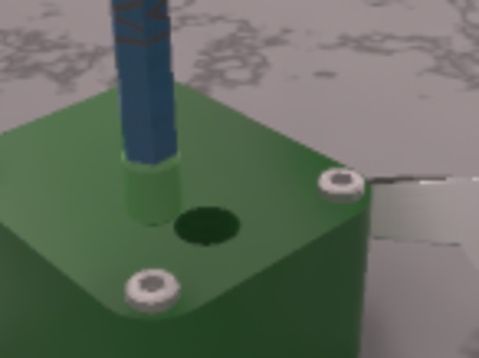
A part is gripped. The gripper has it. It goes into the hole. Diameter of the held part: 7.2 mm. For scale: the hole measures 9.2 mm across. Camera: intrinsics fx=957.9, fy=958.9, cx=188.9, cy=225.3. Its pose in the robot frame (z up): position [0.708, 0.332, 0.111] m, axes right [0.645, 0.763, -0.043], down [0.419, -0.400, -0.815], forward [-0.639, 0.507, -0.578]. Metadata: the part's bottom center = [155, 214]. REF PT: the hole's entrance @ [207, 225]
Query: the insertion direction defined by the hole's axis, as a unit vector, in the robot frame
[0.00, 0.00, -1.00]
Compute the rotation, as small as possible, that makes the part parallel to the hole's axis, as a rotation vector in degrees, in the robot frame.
[0, 0, 0]
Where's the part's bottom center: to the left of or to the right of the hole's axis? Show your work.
Bottom at [155, 214], hole at [207, 225]
Gap along the axis ≈ 6.7 mm
Pushed straight in, it lands at [158, 256]
Its miss has a component of 50.4 px to the left
Scale that way ≈ 7.46 px/mm
Offset = 50.4 / 7.46 = 6.8 mm
=> left
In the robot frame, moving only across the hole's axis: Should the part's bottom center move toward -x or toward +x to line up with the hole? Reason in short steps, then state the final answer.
Move to the right ≈ 6.7 mm, along [0.61, 0.79, 0.00]
Move away from the viewer ≈ 6.4 mm, along [-0.79, 0.61, 0.00]
x: 6.7 × 0.61 + 6.4 × -0.79 = -1.0 mm
=> -x
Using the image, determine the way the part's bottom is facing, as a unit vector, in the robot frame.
[0.00, 0.00, -1.00]
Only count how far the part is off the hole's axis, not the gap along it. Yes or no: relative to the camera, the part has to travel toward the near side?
No
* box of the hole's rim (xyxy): [173, 206, 240, 245]
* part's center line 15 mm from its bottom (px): [147, 109]
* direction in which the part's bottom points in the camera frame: [0.04, 0.81, 0.58]
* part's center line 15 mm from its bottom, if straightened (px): [147, 109]
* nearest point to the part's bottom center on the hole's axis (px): [205, 184]
